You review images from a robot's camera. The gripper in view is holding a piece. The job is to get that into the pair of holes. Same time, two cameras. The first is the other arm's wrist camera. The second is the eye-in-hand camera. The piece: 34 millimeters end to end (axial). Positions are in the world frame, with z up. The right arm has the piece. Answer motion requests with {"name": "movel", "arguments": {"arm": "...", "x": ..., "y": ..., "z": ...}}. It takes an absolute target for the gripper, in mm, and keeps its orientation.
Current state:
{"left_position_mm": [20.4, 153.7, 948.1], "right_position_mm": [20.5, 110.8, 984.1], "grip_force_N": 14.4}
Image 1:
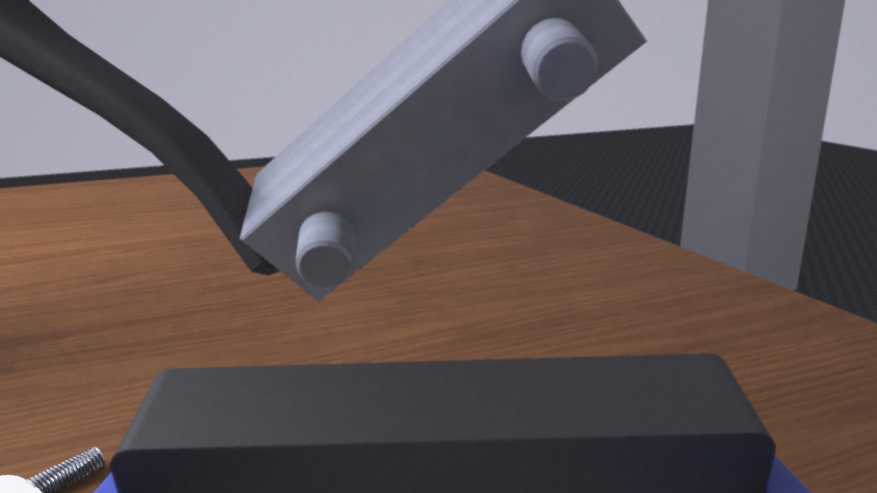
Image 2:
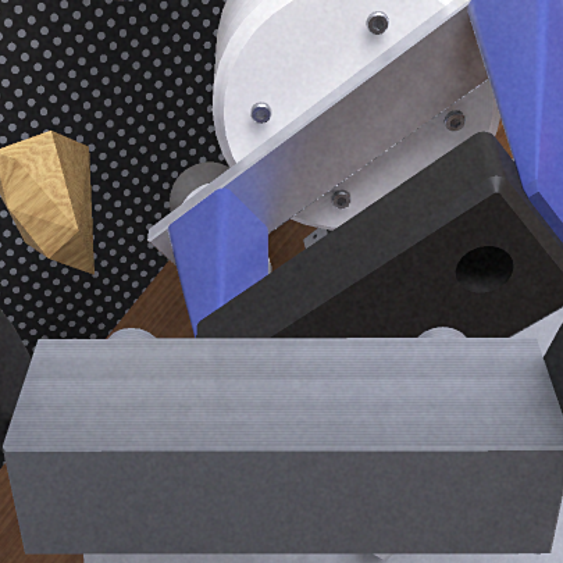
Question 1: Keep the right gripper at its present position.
{"name": "movel", "arguments": {"arm": "right", "x": 20.5, "y": 110.8, "z": 984.1}}
